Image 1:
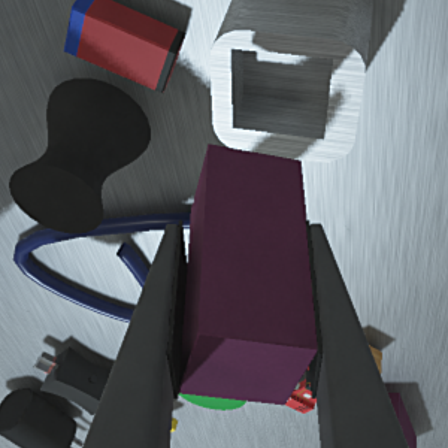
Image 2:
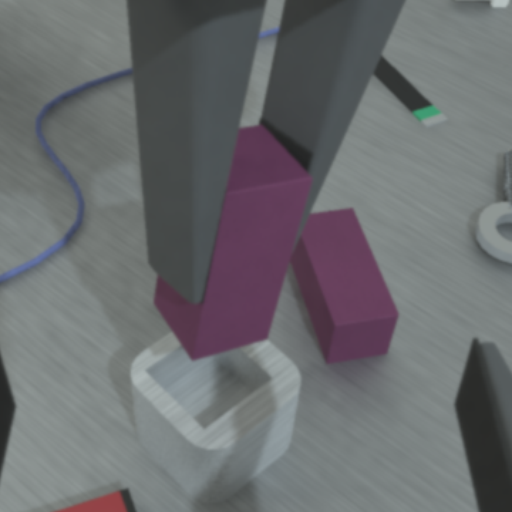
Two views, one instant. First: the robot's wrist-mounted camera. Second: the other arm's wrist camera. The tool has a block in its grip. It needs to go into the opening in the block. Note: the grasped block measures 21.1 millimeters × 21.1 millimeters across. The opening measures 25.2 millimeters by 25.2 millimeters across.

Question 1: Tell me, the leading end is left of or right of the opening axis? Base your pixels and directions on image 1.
left
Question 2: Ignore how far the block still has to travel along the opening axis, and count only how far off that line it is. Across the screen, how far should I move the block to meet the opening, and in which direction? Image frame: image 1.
2.7 mm to the right
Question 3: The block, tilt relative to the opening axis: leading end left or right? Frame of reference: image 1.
left
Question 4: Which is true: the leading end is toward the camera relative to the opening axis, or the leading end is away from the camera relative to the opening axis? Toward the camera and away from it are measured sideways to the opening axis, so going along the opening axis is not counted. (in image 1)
away
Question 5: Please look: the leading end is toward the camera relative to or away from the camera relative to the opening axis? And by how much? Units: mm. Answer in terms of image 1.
4.3 mm away
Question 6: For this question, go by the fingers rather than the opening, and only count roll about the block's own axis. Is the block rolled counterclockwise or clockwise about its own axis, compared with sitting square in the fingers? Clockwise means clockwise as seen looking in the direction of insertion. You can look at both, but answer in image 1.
clockwise
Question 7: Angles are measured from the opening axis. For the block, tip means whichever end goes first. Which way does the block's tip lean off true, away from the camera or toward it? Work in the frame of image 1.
Away
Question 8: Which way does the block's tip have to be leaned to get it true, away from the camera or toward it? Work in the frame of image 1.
Toward
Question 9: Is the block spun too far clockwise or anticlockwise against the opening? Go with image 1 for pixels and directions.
clockwise
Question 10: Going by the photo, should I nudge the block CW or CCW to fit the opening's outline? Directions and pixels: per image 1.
Nudge it 14° CCW.
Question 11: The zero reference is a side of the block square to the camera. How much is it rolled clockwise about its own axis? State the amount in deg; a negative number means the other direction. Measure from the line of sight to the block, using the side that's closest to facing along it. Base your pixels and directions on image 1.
14
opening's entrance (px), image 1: (279, 96)
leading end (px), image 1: (244, 184)
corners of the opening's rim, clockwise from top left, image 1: (230, 48), (333, 59), (324, 139), (232, 128)
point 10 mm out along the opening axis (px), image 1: (273, 120)
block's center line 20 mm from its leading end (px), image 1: (244, 251)
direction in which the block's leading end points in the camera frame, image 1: [0.00, -0.72, 0.69]
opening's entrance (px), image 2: (208, 374)
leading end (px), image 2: (209, 322)
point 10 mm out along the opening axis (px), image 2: (209, 352)
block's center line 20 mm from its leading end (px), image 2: (222, 260)
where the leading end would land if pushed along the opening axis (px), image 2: (208, 389)
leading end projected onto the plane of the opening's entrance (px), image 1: (266, 106)
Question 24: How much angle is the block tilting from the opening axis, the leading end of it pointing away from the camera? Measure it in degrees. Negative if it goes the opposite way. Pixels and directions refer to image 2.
-8
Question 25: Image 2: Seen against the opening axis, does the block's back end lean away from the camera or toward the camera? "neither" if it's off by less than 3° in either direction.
away
